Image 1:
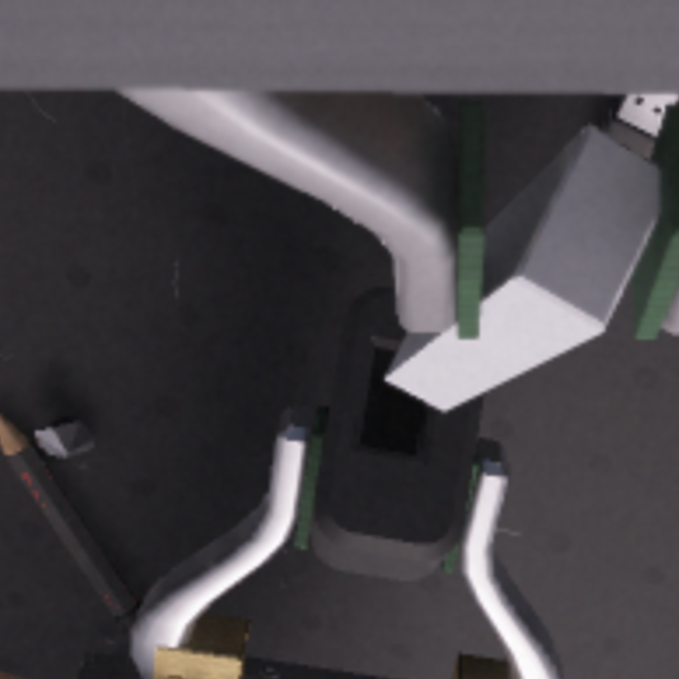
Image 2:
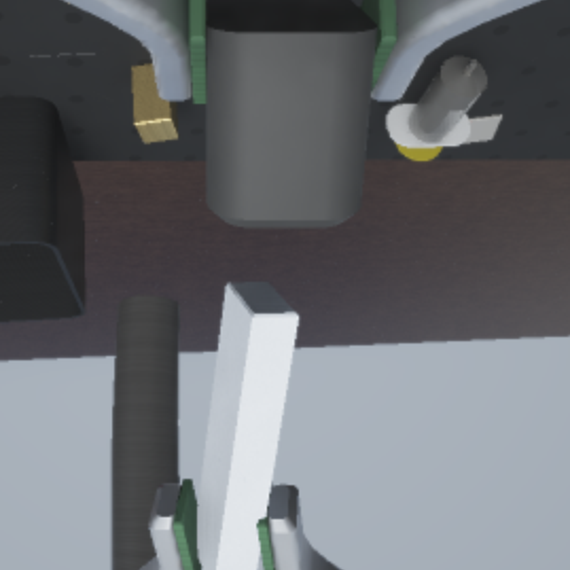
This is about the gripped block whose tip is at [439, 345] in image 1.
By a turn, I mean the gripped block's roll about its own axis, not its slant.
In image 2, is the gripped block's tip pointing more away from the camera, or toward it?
Toward
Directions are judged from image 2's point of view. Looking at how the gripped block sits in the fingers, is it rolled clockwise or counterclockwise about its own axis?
Counterclockwise
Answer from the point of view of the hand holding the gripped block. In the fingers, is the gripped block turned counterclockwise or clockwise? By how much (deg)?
Clockwise, 26.6 degrees
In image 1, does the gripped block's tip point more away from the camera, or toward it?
Away
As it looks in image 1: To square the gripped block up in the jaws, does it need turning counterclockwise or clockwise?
Counterclockwise
